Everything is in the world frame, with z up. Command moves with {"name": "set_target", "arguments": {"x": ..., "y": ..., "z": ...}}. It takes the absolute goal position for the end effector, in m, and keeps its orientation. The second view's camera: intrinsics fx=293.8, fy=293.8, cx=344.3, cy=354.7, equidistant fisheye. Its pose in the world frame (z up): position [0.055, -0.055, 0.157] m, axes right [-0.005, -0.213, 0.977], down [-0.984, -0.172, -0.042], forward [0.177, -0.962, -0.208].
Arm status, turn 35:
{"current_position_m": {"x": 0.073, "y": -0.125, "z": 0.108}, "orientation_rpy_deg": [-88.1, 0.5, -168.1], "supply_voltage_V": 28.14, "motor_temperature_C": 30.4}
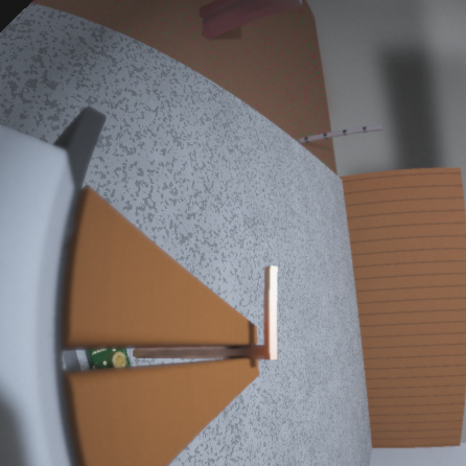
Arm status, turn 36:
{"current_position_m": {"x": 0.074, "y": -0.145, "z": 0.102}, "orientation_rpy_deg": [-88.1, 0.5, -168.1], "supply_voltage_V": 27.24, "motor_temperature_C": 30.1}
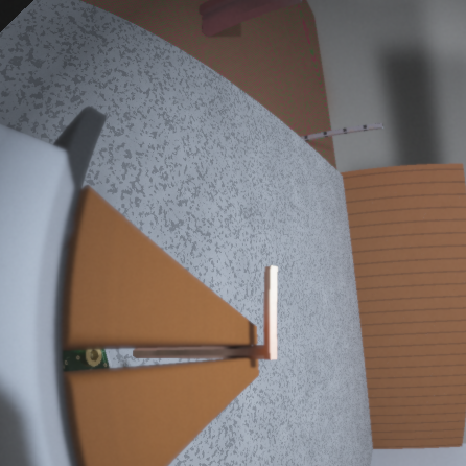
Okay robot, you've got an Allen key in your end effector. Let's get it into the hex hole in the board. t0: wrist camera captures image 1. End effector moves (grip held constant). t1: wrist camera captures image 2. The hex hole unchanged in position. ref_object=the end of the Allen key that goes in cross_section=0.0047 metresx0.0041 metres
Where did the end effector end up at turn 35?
{"x": 0.073, "y": -0.125, "z": 0.108}

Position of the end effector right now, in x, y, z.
{"x": 0.074, "y": -0.145, "z": 0.102}

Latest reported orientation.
[-88.1, 0.5, -168.1]
